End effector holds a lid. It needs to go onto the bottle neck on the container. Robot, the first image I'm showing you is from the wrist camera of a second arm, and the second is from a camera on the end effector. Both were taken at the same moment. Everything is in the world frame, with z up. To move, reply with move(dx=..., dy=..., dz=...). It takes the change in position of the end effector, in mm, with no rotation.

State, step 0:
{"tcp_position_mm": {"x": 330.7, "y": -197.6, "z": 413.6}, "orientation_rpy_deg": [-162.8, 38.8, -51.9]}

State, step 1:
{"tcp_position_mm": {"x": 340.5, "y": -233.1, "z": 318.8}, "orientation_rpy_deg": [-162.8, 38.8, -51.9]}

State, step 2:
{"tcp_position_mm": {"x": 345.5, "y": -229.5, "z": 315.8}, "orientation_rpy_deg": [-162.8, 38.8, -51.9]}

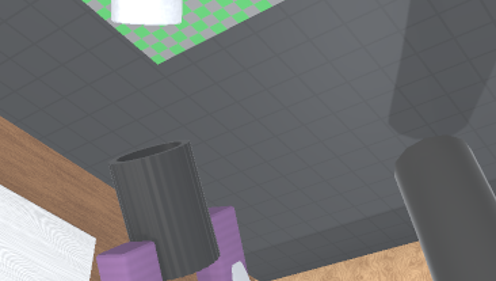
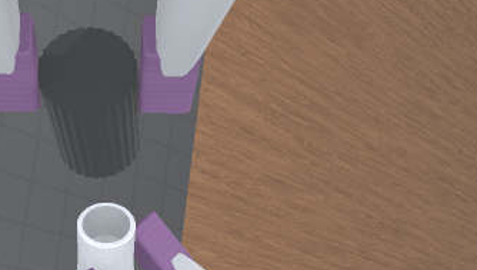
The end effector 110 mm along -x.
move(dx=-110.0, dy=0.0, dz=0.0)
